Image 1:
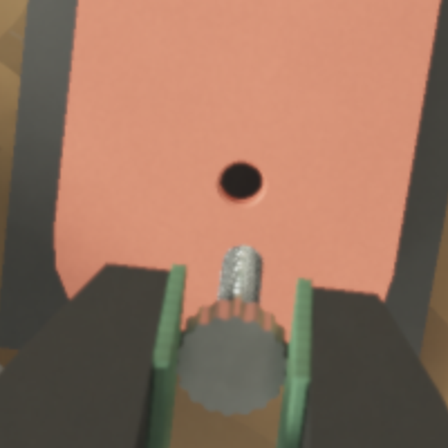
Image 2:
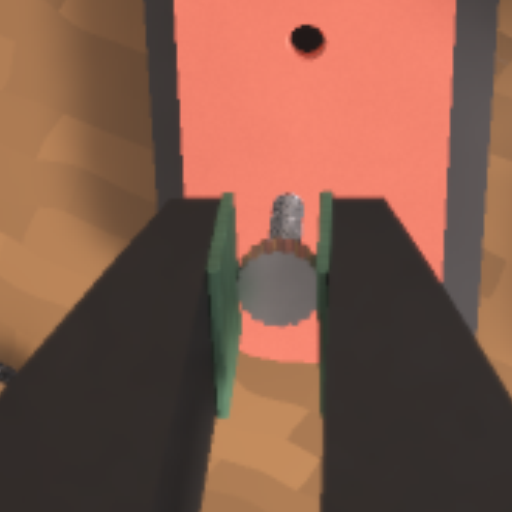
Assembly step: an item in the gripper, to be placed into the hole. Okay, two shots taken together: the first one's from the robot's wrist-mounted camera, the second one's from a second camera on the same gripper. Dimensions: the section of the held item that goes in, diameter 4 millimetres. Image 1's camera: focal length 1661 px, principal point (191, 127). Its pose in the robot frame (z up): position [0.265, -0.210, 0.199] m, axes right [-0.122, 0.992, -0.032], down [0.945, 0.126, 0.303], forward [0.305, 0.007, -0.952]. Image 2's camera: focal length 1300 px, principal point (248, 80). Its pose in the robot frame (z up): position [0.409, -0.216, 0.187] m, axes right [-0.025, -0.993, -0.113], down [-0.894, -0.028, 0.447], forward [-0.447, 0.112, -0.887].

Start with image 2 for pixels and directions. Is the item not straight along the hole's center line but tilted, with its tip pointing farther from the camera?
yes
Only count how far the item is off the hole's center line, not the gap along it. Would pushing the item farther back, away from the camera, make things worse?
Yes
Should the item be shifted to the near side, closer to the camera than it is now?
Yes
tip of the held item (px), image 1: (242, 262)
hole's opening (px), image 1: (241, 184)
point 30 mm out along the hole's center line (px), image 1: (240, 285)
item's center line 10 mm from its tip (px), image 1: (237, 312)
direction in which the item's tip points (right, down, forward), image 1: [0.08, -0.37, 0.92]
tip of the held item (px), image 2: (288, 206)
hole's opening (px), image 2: (306, 42)
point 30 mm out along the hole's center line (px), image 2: (288, 143)
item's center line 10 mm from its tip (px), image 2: (283, 247)
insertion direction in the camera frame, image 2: [0.11, -0.45, 0.89]
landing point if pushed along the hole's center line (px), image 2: (309, 73)
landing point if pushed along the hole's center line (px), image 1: (243, 142)
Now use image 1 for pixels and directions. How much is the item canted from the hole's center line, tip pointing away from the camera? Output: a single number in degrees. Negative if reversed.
-4
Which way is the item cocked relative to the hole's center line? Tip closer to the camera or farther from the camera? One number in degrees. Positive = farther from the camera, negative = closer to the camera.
-4
